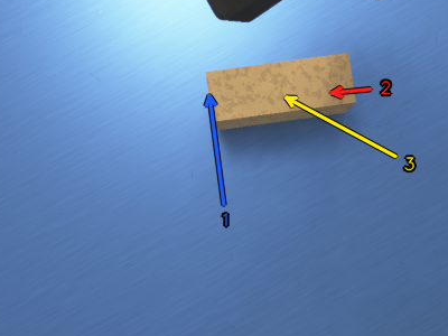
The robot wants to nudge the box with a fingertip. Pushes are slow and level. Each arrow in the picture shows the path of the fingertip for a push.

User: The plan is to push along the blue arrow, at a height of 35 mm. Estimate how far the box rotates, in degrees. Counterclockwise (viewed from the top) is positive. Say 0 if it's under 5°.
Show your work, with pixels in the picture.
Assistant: The push goes from (223, 204) to (209, 96).
In the picture, it goes mostly up.
The center of mass is at (279, 93).
The push's line passes left of the center of mass.
Pushing up, left of the center of mass, turns it clockwise.
Answer: -27
